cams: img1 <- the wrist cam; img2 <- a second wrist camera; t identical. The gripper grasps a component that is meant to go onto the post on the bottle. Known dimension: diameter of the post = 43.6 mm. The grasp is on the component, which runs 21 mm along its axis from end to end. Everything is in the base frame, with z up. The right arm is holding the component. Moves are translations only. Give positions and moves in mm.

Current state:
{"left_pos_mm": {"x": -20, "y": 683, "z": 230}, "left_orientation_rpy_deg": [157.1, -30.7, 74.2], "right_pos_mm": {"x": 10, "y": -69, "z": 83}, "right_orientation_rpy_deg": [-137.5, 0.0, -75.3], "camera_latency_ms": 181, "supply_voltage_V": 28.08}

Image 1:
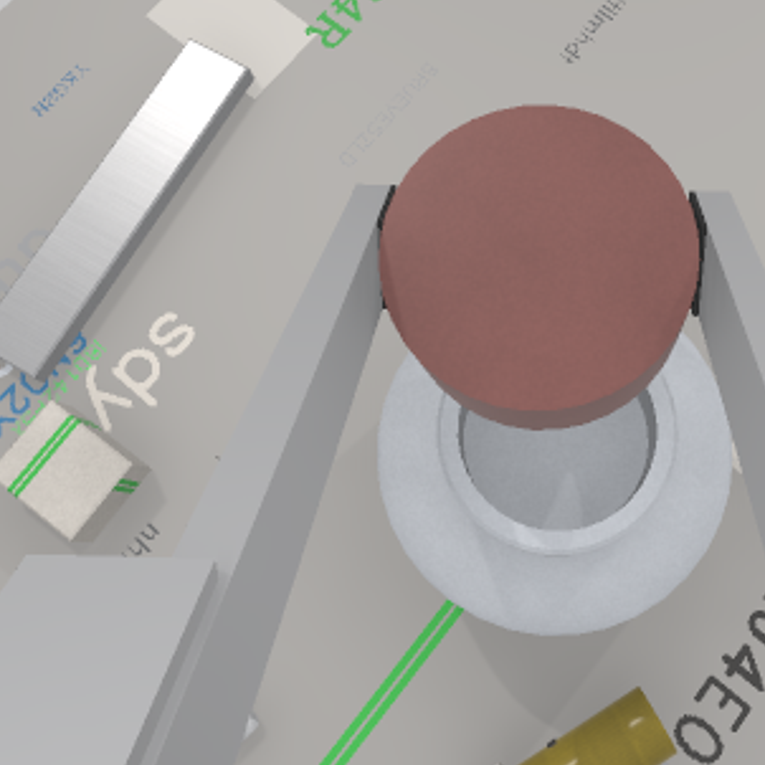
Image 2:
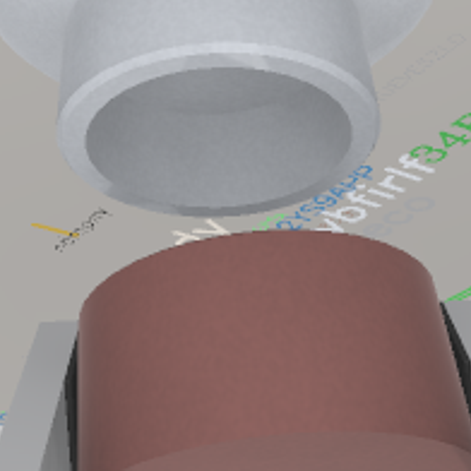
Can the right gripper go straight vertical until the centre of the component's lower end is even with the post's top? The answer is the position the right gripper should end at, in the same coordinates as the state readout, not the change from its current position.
{"x": 10, "y": -69, "z": 70}
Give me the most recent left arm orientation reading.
[157.1, -30.7, 74.2]
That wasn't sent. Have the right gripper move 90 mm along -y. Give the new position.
{"x": 10, "y": -159, "z": 83}
